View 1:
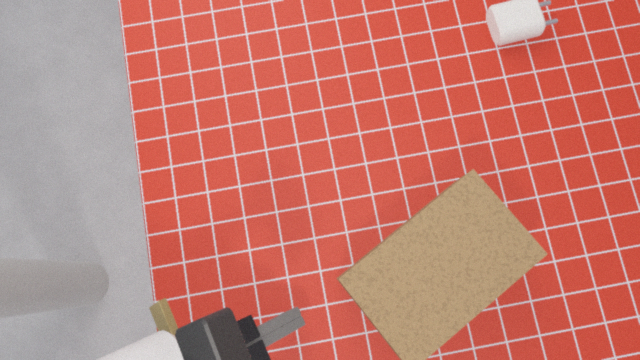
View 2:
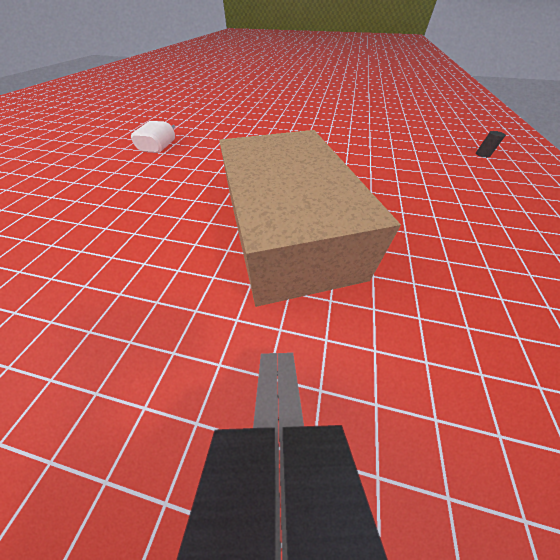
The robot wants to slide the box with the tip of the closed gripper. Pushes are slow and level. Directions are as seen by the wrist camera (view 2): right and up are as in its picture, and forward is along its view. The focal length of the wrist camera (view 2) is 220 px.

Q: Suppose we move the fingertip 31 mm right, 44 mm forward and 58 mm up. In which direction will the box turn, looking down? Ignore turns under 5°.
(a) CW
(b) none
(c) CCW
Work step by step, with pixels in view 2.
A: The push goes from (277, 367) to (321, 260).
In view 2, it goes mostly up.
The center of mass is at (289, 205). Projected to the push's height, it's at (288, 218).
The push's line passes right of the center of mass.
Pushing up, right of the center of mass, turns it counterclockwise.
Answer: c

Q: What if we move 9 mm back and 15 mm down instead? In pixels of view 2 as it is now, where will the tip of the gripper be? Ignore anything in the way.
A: (277, 407)
